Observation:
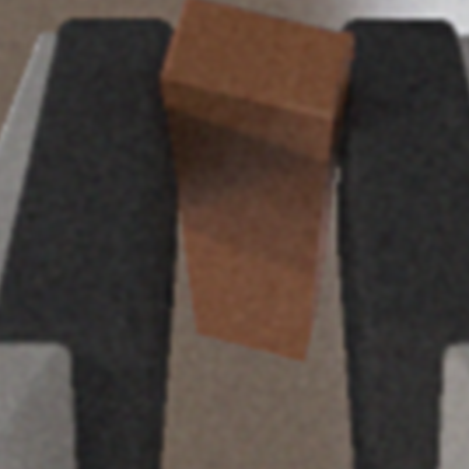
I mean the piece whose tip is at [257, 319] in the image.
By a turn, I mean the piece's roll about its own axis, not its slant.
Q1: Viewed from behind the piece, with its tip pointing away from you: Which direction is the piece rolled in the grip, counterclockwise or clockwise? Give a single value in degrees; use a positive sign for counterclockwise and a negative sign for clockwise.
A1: -15
